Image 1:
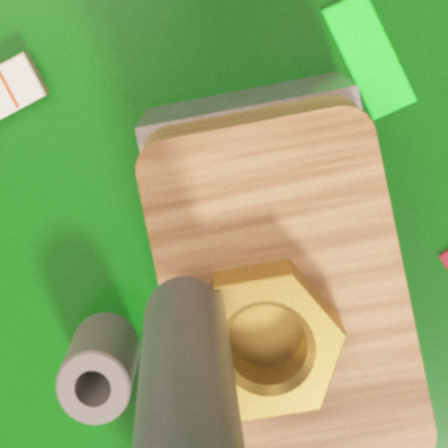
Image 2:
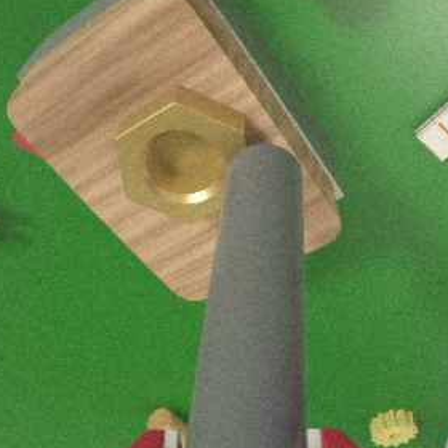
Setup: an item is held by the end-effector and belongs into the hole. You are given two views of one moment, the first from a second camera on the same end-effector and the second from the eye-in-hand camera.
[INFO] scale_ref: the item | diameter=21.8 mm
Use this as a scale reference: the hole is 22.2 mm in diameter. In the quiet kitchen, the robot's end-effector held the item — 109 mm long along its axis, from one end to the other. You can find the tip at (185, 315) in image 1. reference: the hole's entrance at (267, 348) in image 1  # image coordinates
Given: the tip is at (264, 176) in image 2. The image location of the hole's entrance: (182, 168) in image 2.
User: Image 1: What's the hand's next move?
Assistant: Swing the item's back end 3° left, pivoting on its tip. Shift the item 22 mm right and 10 mm farther from the camera. Then guide it straight in.
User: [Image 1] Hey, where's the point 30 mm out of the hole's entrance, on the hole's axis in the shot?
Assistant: (275, 414)
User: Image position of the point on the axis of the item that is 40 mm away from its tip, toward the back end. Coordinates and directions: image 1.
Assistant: (187, 404)
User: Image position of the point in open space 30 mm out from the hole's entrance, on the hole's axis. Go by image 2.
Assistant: (171, 234)
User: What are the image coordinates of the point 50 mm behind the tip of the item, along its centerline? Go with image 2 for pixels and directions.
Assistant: (256, 305)
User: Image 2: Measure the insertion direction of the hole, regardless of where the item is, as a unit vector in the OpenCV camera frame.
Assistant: [0.00, -0.59, 0.81]
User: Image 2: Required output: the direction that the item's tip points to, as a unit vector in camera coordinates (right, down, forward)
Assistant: [0.06, -0.59, 0.80]
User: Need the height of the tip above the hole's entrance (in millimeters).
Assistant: 3 mm
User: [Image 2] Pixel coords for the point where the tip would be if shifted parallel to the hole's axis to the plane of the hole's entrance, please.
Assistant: (264, 171)
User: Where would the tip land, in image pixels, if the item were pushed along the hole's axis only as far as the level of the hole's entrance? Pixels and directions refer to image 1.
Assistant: (185, 311)
